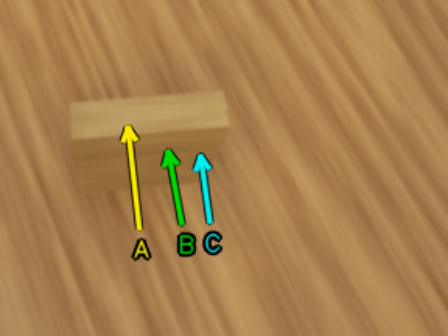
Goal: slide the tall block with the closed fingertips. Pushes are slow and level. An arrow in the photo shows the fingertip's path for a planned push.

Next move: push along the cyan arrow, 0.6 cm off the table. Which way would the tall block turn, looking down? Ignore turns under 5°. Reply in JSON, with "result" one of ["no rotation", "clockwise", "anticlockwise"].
{"result": "anticlockwise"}
